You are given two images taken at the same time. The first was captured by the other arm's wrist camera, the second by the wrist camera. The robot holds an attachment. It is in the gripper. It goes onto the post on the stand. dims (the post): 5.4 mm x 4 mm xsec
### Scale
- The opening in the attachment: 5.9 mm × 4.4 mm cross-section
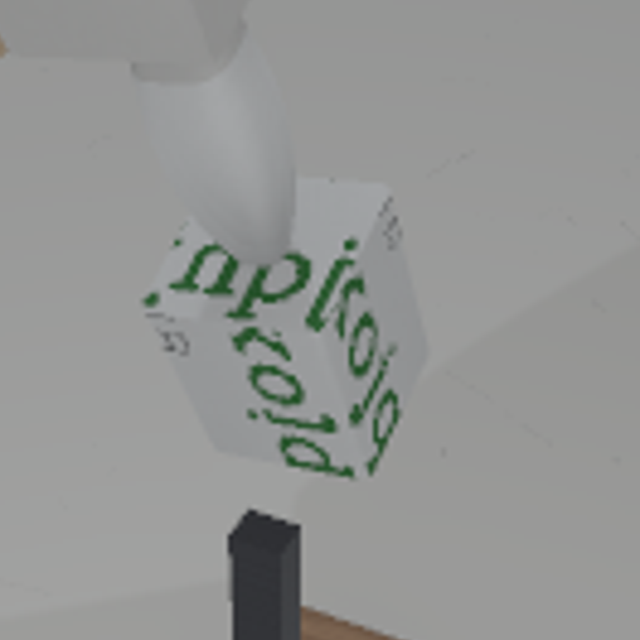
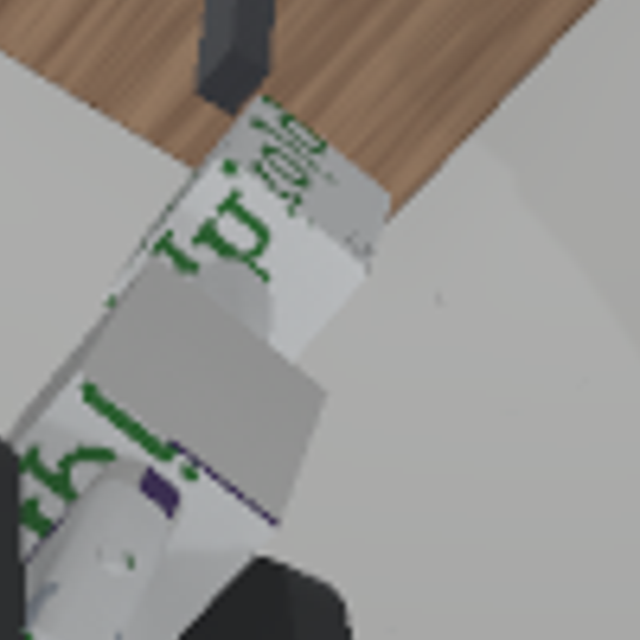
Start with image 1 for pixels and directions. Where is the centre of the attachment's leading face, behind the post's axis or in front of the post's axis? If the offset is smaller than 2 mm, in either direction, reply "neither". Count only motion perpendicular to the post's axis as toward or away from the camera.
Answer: Behind

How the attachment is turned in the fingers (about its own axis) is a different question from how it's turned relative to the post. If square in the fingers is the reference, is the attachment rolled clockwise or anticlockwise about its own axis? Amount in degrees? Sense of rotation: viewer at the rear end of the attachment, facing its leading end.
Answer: Clockwise, 3°

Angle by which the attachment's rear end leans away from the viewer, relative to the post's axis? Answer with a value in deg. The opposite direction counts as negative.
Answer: -11
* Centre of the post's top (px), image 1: [264, 531]
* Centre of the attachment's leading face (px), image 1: [320, 401]
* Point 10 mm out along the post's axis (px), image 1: [263, 444]
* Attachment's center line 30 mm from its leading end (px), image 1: [208, 101]
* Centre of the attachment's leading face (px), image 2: [271, 213]
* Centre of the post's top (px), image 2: [231, 83]
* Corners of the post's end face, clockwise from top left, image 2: [231, 48], [270, 73], [232, 117], [193, 92]
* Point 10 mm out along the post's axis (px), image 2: [225, 150]
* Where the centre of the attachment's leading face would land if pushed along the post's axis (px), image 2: [276, 140]
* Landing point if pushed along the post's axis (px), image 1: [317, 495]

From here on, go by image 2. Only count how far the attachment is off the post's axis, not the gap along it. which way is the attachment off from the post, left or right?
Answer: right
